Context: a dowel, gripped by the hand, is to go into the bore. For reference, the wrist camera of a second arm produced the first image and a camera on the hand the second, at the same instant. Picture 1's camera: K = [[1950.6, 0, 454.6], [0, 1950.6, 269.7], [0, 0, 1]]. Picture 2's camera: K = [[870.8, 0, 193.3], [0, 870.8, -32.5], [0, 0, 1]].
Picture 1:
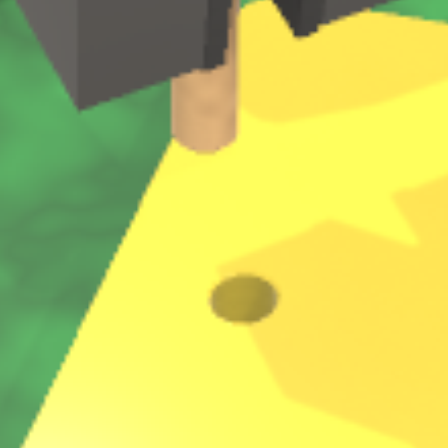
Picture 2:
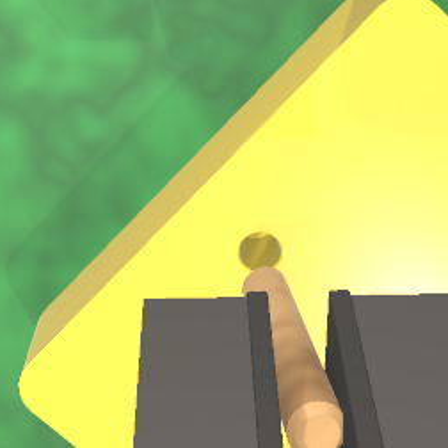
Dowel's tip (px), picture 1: (204, 138)
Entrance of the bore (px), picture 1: (243, 297)
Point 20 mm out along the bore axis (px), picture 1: (231, 132)
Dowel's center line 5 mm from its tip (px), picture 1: (204, 90)
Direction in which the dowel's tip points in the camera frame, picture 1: [-0.08, 0.76, 0.64]
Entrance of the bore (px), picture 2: (259, 253)
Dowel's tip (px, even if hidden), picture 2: (263, 285)
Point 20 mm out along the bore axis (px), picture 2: (271, 335)
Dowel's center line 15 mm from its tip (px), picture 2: (287, 351)
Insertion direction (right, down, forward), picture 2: [0.01, -0.17, 0.99]
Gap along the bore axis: 16 mm
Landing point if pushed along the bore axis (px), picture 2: (255, 225)
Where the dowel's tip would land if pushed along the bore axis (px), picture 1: (216, 269)
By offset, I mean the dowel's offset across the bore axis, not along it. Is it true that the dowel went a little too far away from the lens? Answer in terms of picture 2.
No
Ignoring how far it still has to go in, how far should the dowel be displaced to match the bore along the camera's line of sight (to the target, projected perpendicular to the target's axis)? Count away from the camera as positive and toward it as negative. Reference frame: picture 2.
+4 mm
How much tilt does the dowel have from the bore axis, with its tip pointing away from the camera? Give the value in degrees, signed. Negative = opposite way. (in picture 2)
3
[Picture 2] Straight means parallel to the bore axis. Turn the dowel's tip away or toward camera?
toward
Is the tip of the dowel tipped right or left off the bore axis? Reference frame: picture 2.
Left
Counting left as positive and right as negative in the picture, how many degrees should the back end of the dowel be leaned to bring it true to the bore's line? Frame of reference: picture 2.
6°
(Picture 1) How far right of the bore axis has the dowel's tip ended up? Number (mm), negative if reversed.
-2
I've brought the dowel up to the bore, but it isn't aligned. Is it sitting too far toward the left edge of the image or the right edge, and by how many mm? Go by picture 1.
The left edge, 2 mm
